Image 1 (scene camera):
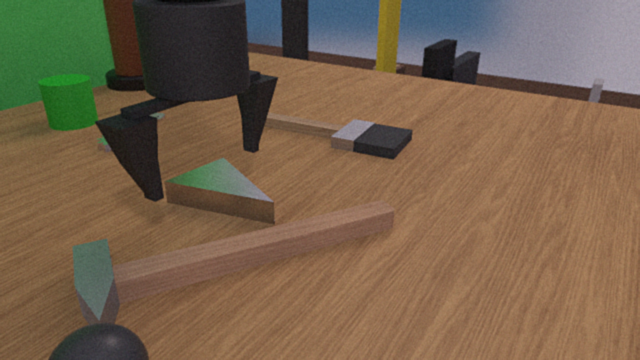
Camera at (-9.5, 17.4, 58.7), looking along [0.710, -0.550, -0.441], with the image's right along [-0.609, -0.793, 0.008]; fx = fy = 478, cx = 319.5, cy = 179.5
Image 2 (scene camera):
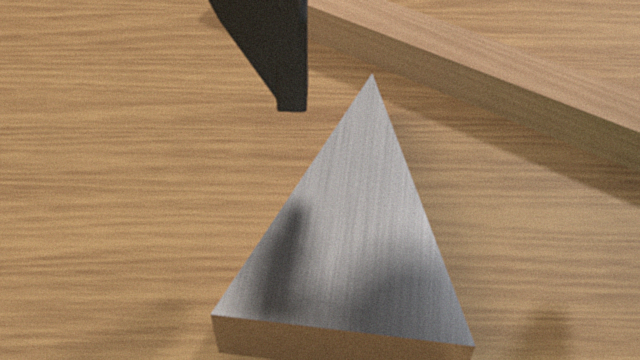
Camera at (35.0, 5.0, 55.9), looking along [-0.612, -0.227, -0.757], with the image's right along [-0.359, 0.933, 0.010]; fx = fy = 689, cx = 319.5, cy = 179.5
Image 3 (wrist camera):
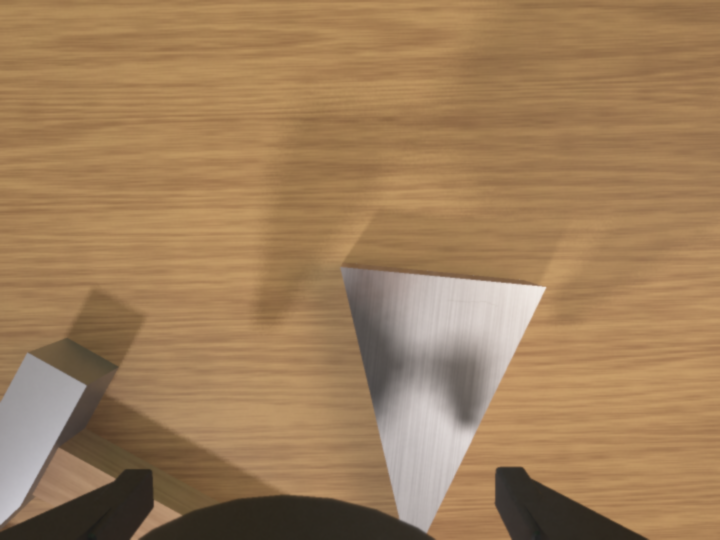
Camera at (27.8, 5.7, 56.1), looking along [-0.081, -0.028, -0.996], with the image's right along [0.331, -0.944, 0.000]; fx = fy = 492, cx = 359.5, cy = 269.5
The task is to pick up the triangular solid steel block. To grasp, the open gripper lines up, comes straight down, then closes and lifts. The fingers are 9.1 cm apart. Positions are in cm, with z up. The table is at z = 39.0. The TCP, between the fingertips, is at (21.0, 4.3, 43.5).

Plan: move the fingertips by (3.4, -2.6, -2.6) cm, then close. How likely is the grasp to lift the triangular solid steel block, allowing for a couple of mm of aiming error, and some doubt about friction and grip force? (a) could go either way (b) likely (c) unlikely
a
